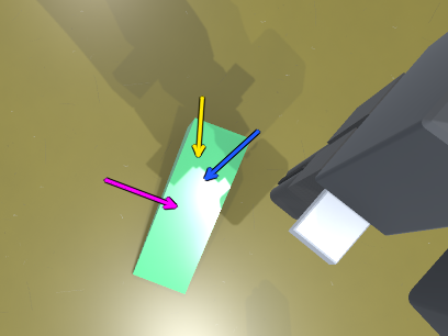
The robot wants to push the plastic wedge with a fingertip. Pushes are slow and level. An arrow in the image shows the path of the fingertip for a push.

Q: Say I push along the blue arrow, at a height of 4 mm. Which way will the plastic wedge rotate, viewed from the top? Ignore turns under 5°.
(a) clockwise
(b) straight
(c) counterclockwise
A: b
